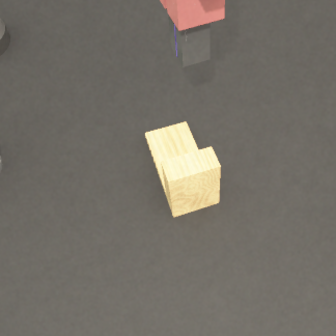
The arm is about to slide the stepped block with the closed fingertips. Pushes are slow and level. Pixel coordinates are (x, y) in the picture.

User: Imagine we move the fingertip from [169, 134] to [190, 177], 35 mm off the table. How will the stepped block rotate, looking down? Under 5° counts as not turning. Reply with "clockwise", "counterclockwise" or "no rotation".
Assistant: no rotation
